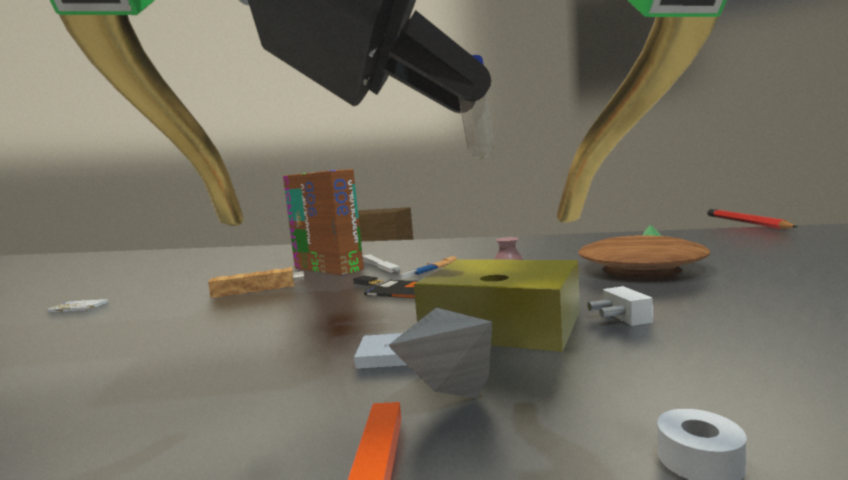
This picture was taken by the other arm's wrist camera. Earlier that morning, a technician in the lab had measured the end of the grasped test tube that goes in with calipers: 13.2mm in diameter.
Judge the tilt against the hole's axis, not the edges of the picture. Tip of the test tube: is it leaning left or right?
Right.

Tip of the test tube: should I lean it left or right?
Left.

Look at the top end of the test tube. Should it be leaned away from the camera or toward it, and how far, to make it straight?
Toward the camera, 7 degrees

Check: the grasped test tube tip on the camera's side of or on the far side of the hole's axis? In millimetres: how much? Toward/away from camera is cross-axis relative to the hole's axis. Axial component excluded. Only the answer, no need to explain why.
3 mm to the far side

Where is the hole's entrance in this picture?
[494, 278]

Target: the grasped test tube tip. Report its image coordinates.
[482, 157]

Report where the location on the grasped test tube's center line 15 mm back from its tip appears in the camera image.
[477, 127]

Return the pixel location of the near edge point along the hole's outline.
[494, 281]

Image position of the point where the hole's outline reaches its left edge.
[479, 278]

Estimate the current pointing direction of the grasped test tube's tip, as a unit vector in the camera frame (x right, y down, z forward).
[0.18, 0.98, 0.01]

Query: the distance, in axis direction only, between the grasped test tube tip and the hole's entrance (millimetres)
60

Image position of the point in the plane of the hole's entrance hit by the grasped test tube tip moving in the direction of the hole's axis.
[490, 277]

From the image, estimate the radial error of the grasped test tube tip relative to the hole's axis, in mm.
3
